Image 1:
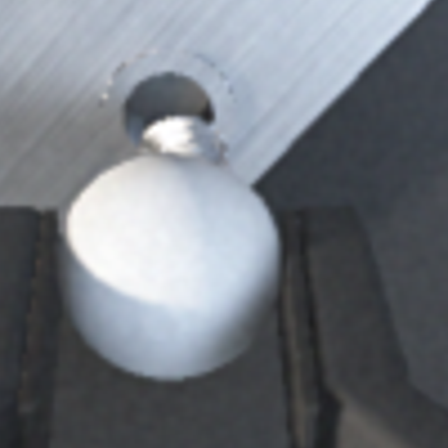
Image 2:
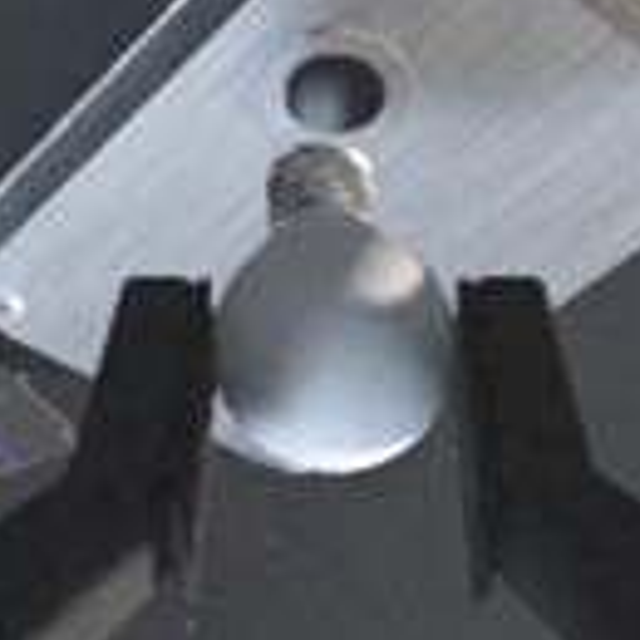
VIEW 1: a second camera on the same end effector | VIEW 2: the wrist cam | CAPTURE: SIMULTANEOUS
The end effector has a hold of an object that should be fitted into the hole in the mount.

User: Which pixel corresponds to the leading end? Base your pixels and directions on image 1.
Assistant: [183, 157]
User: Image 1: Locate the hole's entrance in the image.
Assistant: [168, 116]
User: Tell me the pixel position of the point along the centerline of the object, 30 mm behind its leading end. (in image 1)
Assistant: [167, 281]
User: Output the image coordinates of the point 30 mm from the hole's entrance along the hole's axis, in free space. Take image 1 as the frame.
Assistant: [168, 208]
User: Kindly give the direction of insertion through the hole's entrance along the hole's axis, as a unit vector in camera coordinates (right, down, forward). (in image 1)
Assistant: [0.00, -0.45, 0.89]
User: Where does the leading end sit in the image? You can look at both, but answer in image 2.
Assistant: [318, 179]
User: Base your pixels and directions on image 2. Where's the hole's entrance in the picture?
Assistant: [334, 95]
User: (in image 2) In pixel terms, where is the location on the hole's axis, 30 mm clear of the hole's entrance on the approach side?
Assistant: [334, 277]
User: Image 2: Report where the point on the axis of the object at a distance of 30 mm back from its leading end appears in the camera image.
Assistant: [336, 369]
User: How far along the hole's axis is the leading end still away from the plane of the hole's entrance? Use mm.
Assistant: 14.6 mm
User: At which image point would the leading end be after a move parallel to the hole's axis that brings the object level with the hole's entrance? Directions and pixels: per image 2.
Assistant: [318, 95]
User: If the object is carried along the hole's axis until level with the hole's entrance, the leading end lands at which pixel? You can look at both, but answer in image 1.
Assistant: [182, 115]
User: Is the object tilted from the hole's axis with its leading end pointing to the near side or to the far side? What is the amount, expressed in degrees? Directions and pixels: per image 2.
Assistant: Far side, 4 degrees
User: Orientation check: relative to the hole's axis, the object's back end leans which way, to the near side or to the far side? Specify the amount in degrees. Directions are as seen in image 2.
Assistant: Near side, 4 degrees
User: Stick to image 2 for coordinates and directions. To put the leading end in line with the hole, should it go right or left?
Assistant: Right
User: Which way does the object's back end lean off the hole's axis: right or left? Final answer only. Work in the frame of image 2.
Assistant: Right
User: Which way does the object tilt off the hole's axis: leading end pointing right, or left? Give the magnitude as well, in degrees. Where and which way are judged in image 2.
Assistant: Left, 4 degrees
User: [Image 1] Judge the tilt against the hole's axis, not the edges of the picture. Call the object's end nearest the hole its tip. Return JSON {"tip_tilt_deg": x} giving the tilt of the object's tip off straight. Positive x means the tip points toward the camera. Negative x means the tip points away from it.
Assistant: {"tip_tilt_deg": 4}
